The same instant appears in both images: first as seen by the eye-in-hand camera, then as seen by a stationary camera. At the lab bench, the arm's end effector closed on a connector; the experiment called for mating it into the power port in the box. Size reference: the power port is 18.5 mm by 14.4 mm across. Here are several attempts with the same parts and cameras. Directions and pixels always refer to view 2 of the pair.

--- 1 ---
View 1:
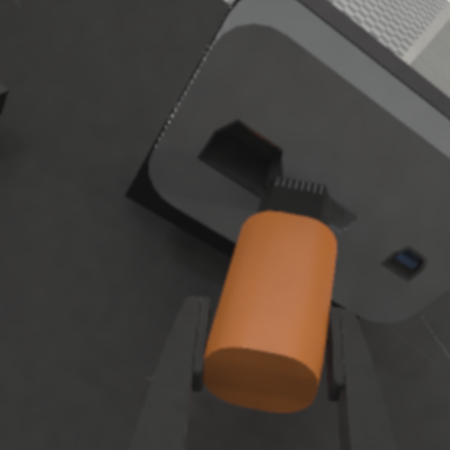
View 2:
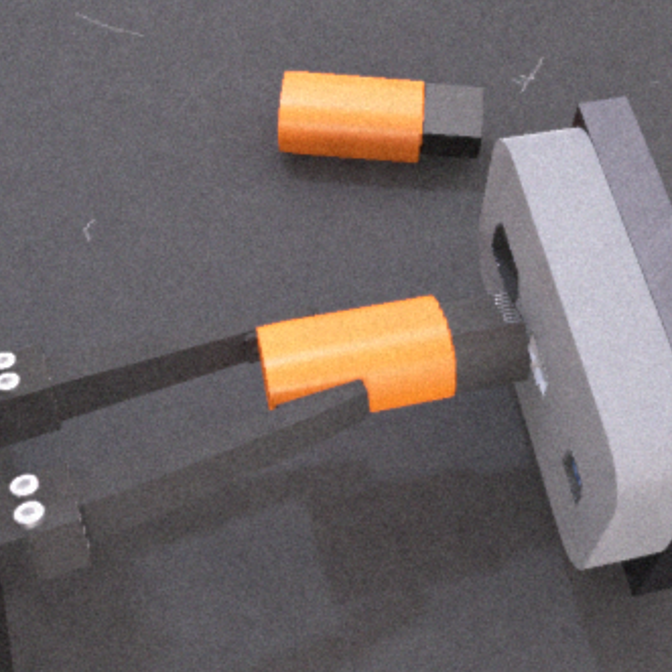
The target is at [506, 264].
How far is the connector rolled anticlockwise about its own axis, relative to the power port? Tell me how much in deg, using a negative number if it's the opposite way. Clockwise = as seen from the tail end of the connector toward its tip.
26.7

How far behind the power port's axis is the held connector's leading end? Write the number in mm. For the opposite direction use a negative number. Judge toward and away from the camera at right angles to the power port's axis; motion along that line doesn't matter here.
-6

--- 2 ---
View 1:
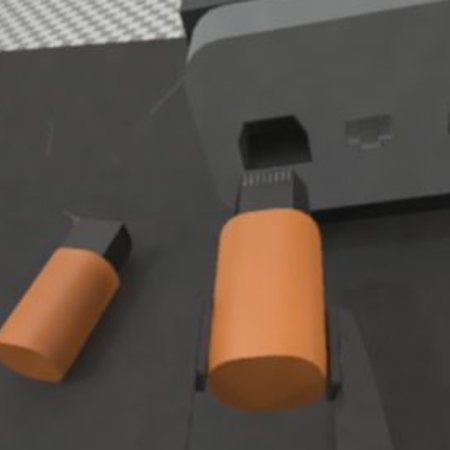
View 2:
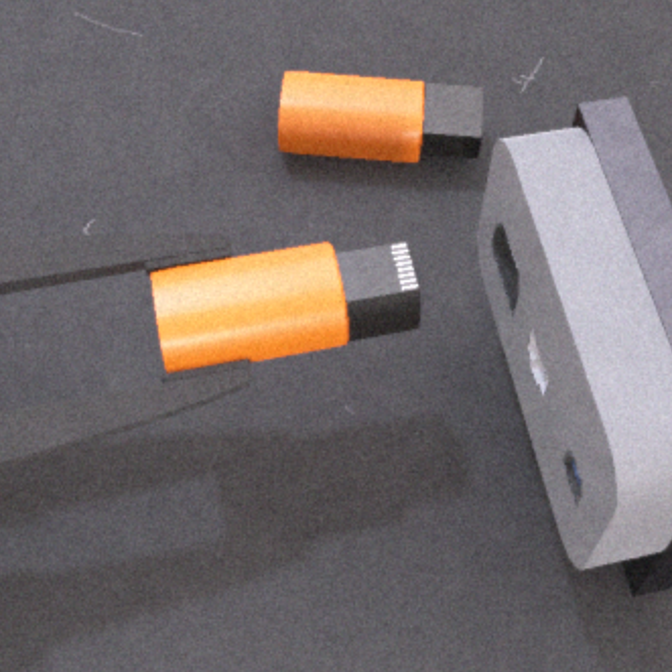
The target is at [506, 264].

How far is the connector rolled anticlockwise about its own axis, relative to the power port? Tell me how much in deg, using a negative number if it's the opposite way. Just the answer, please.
0.0

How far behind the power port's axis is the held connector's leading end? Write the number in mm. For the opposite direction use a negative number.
0

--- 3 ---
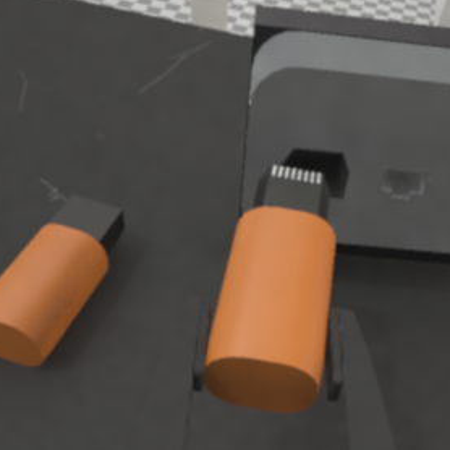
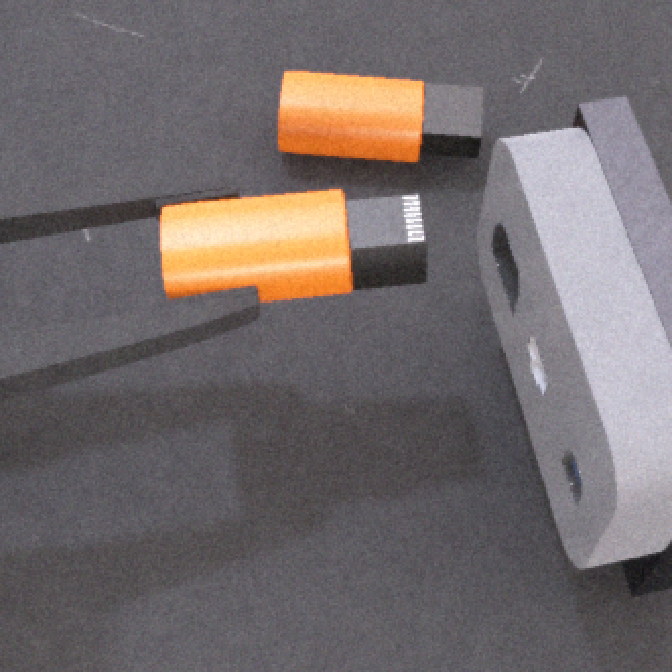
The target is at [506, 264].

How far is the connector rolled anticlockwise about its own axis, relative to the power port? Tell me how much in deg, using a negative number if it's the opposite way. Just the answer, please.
0.0

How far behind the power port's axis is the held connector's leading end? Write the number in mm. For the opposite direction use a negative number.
-4

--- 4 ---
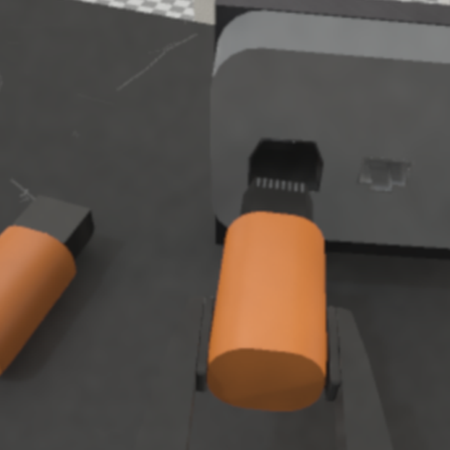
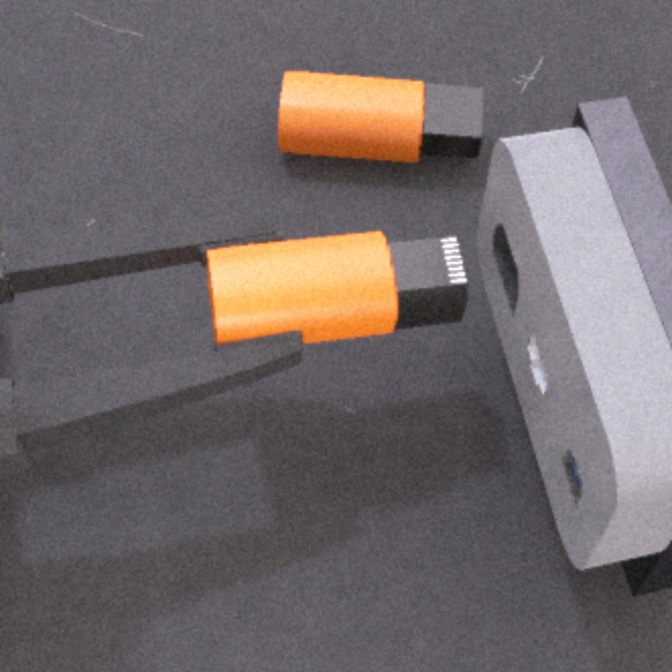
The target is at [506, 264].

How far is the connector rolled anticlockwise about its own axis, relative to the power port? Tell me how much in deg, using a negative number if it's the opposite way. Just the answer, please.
-1.7

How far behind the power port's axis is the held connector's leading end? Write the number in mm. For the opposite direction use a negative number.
4

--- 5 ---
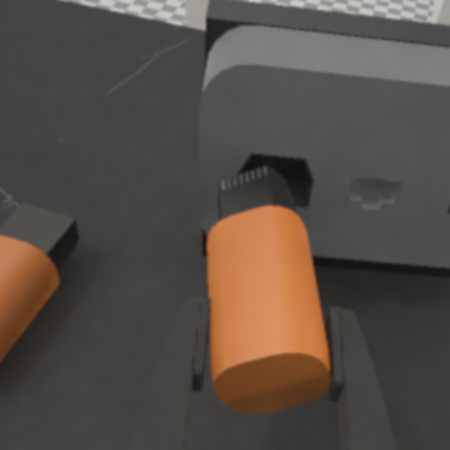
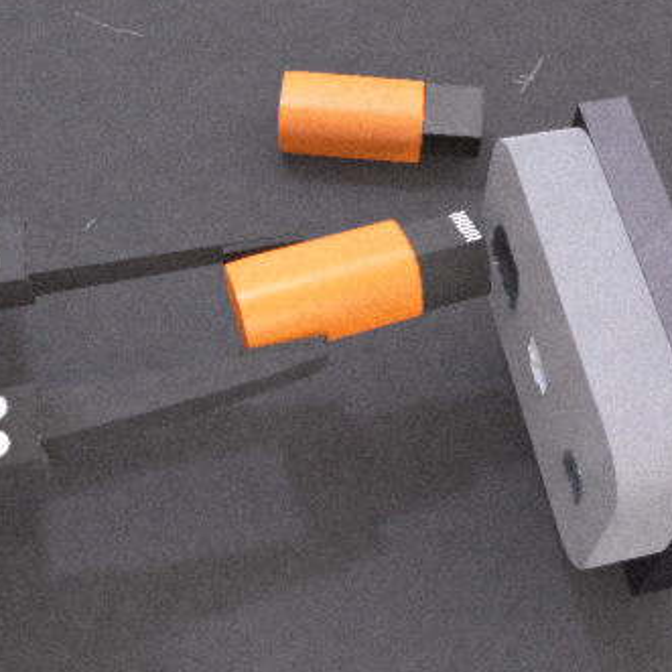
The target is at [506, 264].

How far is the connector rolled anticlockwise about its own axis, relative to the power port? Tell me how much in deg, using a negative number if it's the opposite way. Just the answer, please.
23.9

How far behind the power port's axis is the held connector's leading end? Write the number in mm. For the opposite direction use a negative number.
3

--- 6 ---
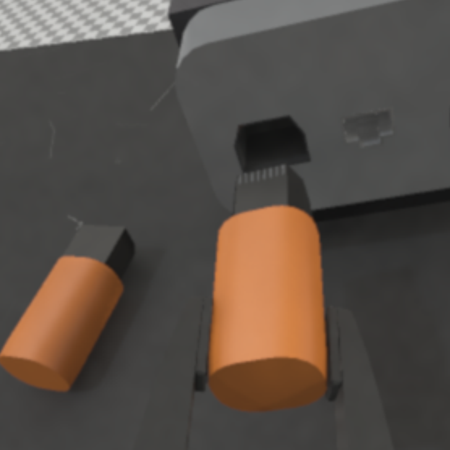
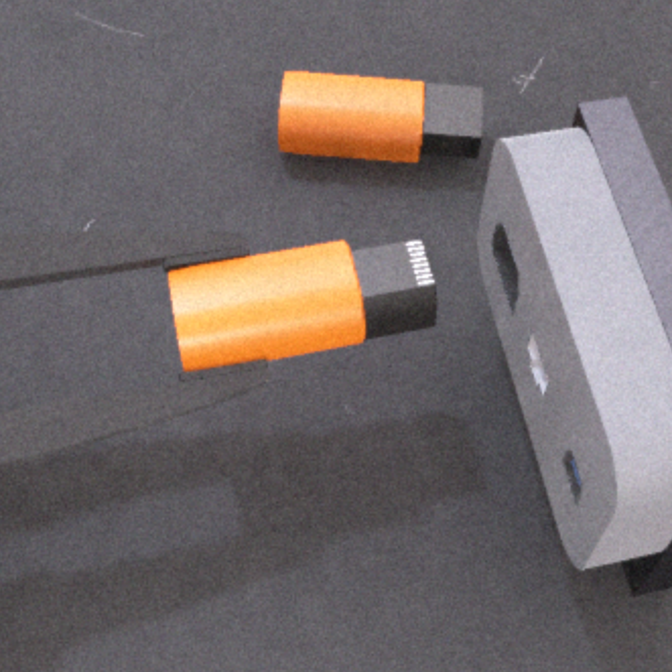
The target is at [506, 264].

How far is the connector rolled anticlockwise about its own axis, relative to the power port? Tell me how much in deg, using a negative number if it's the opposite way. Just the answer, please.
3.3

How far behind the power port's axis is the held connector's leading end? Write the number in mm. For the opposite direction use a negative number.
0
